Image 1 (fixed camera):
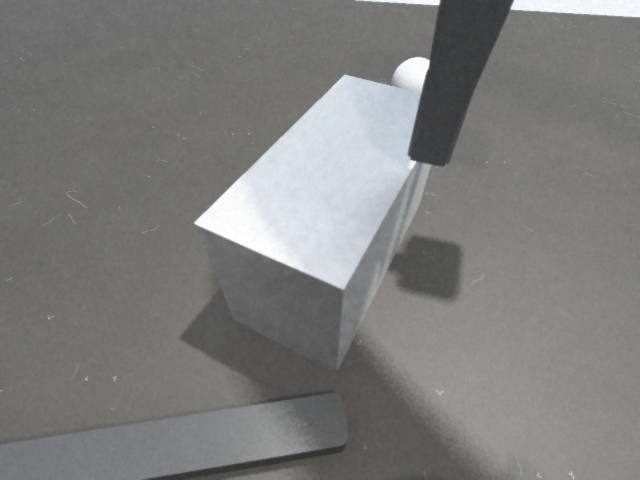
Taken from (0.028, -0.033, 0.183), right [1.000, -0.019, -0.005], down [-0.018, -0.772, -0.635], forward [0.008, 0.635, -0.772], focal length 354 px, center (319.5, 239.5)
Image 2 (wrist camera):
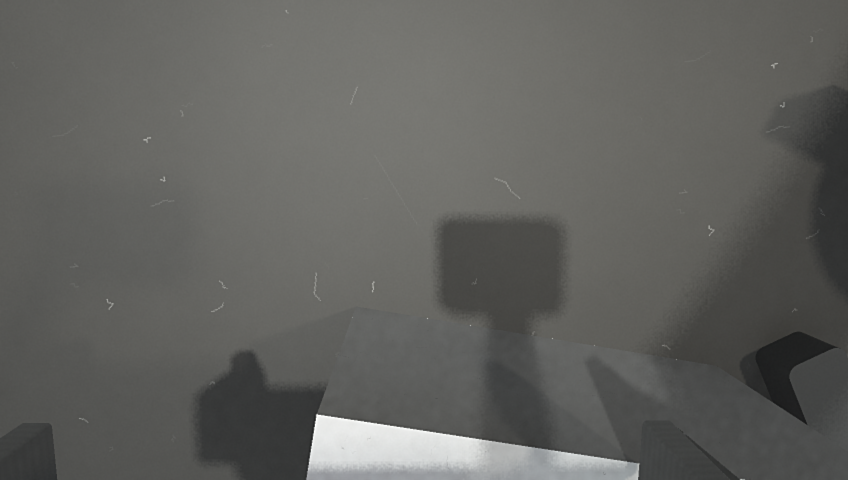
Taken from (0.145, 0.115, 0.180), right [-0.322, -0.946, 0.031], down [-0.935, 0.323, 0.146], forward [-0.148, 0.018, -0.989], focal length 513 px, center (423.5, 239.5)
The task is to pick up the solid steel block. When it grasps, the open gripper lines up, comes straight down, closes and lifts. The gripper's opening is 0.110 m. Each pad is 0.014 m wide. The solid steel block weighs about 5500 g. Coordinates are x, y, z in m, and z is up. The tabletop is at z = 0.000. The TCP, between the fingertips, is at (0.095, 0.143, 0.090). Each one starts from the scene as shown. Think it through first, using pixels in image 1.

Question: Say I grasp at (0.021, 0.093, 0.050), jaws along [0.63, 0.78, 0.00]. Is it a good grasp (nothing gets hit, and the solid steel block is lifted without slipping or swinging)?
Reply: Open fingertips: (223, 287) and (363, 161)
Their height above the table: 0.050 m
Way in: a finger hits the solid steel block at (356, 110).
Answer: No

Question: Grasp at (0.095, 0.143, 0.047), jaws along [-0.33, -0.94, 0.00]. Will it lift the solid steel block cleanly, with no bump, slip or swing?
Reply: Open fingertips: (410, 220) and (435, 111)
Their height above the table: 0.047 m
Way in: a finger hits the solid steel block at (412, 167).
Answer: No.
